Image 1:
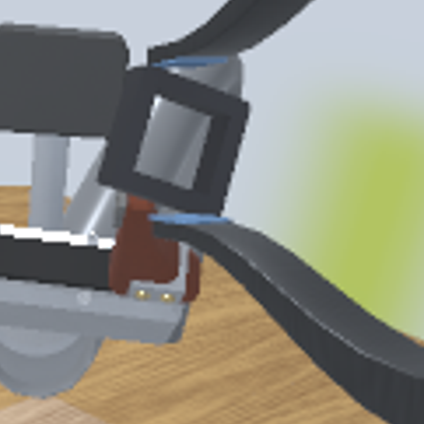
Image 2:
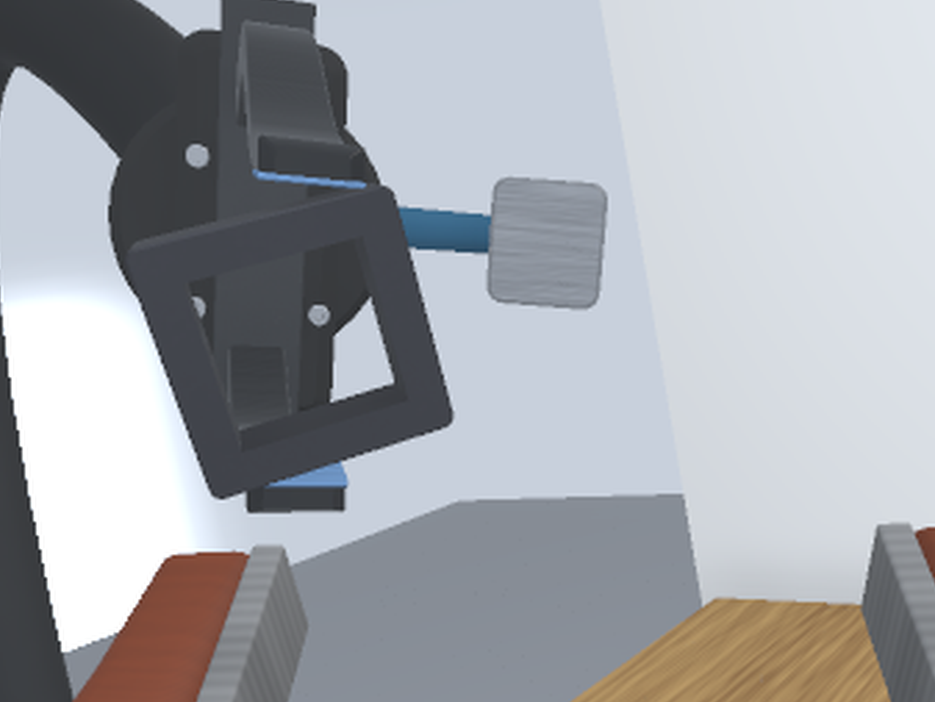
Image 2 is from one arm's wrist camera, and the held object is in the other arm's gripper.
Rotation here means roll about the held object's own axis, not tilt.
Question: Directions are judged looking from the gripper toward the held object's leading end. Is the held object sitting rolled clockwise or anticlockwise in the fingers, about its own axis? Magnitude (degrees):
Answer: Clockwise, 19.4°

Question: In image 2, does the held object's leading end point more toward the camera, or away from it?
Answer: Toward

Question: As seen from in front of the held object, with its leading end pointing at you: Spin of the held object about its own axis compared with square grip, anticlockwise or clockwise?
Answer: Anticlockwise
